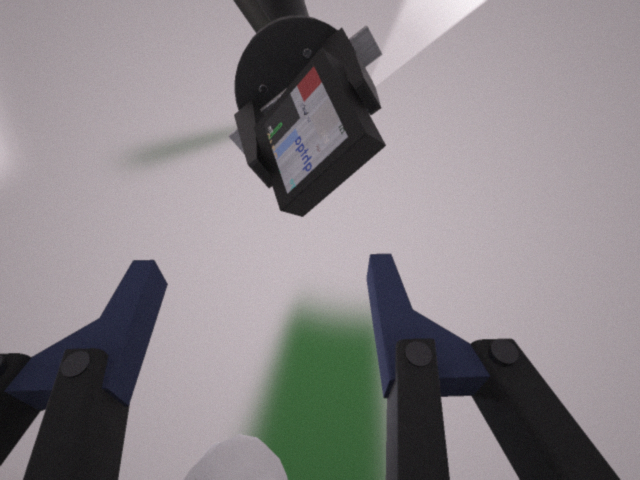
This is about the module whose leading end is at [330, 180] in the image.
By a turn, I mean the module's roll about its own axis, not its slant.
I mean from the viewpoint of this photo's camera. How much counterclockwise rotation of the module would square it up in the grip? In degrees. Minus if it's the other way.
-17

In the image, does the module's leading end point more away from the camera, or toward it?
Toward

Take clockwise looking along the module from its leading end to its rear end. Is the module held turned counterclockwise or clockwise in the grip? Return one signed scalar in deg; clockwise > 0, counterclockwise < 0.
-17
